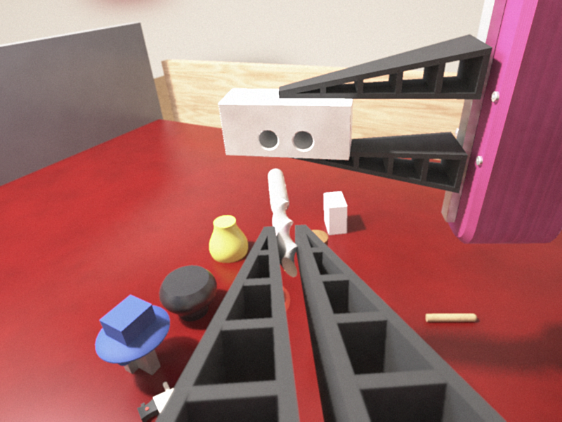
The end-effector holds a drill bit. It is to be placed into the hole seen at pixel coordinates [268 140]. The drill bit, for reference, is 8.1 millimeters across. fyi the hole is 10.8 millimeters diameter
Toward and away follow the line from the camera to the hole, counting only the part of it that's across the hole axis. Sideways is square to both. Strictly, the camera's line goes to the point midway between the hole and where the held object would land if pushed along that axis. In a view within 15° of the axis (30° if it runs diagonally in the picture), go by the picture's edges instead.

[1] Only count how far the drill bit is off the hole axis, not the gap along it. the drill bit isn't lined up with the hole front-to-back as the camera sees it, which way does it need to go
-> forward, toward the camera
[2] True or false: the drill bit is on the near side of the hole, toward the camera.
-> False
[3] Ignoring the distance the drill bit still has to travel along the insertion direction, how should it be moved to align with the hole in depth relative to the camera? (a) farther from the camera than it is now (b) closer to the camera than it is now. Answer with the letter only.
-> b
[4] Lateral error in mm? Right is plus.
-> 12.1 mm
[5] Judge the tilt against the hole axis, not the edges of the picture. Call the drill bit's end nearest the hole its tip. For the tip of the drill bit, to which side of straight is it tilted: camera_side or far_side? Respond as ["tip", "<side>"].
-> ["tip", "far_side"]
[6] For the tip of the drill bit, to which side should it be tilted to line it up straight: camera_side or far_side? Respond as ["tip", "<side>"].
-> ["tip", "camera_side"]
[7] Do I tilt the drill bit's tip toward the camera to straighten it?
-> Yes.
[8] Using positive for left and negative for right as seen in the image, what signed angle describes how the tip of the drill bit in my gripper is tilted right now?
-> 9°
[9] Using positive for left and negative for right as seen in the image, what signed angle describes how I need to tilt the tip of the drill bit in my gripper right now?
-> -9°
